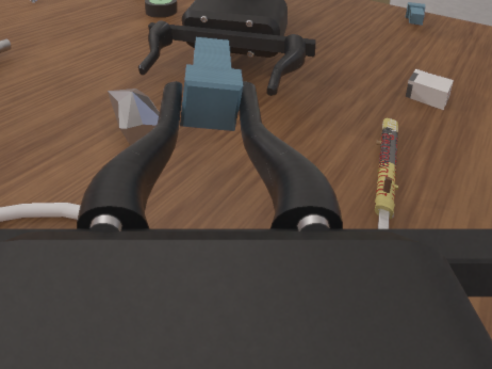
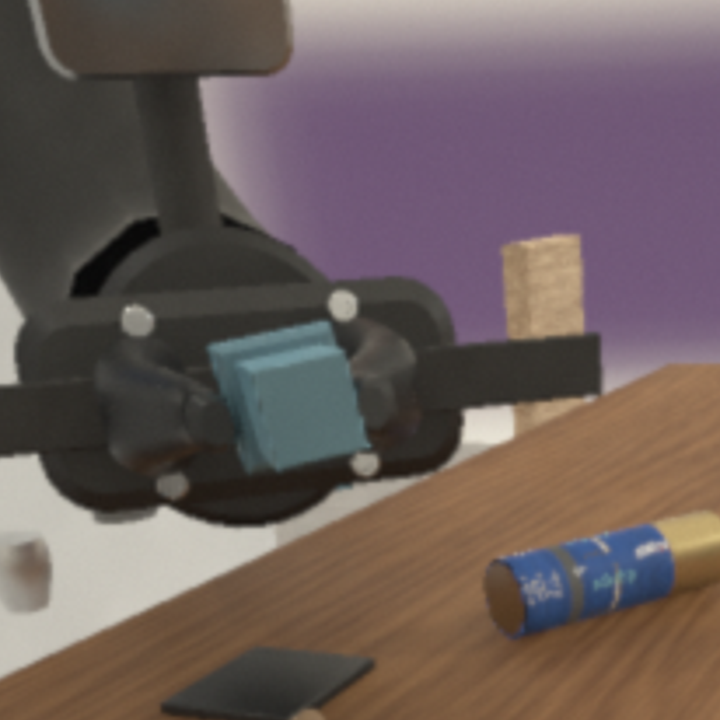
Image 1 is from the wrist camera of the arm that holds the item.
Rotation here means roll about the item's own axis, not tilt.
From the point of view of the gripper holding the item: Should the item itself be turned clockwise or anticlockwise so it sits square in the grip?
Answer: Anticlockwise

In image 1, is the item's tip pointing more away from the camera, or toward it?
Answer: Away

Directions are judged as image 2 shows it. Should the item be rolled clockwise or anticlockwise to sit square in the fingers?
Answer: Clockwise
